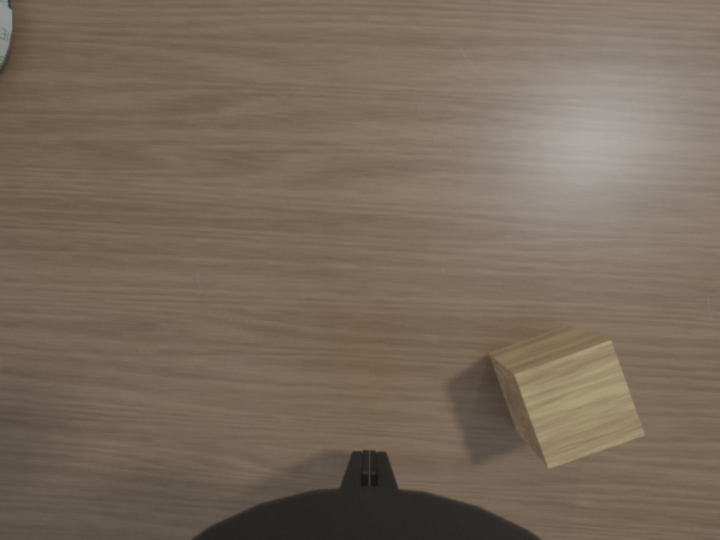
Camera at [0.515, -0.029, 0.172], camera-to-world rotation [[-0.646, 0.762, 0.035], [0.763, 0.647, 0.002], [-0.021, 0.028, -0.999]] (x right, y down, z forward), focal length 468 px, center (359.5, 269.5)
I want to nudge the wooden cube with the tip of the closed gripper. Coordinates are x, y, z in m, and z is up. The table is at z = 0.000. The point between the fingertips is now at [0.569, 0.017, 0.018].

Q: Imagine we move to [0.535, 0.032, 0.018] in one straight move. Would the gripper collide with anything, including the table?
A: No.
